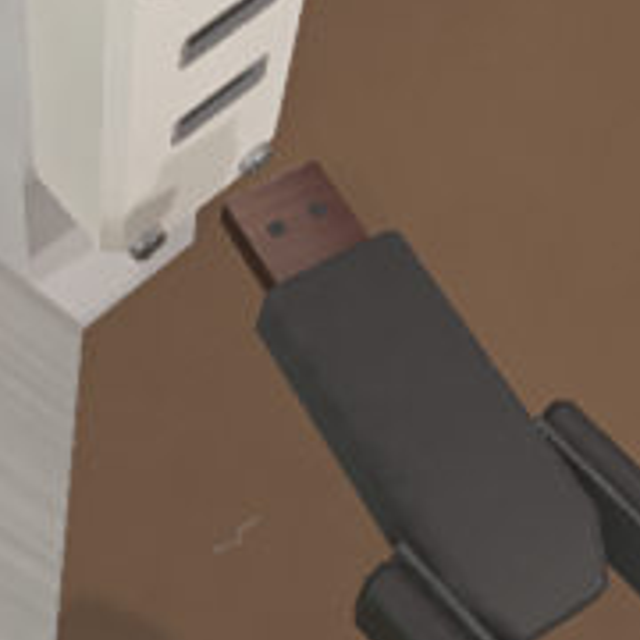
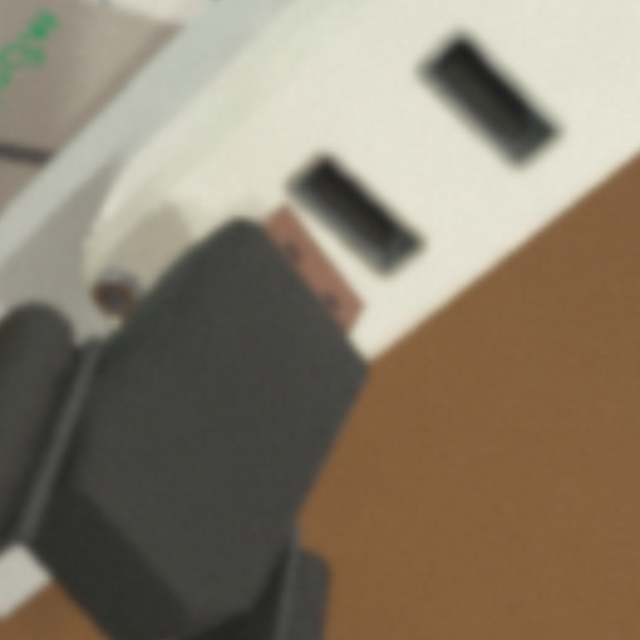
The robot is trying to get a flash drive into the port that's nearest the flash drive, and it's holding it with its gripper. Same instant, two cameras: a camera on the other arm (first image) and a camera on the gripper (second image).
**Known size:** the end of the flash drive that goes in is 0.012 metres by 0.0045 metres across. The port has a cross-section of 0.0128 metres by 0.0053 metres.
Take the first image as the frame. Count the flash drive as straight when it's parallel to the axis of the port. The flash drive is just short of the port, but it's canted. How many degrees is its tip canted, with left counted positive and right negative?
-9°
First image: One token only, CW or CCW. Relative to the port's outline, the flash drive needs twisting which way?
CCW
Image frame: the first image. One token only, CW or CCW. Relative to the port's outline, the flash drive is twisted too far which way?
CW
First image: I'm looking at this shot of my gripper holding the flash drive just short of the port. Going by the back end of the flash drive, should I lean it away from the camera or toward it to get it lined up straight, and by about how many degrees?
Away from the camera, 8°
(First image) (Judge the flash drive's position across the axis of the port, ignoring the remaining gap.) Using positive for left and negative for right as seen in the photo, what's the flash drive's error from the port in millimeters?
+3.1 mm
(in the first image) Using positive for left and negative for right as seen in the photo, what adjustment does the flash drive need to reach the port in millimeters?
-3.1 mm
